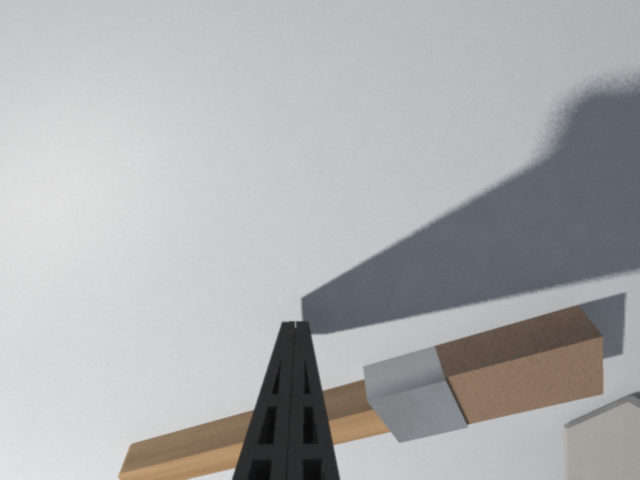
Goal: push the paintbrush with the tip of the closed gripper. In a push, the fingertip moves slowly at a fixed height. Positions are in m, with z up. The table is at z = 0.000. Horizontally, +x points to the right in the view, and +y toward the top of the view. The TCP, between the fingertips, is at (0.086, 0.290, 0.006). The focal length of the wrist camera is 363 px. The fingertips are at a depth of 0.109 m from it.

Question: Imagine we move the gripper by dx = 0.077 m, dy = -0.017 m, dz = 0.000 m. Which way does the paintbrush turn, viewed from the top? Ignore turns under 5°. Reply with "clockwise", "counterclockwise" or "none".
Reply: clockwise

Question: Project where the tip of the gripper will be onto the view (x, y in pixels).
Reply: (530, 369)

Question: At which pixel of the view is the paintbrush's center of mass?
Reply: (356, 411)
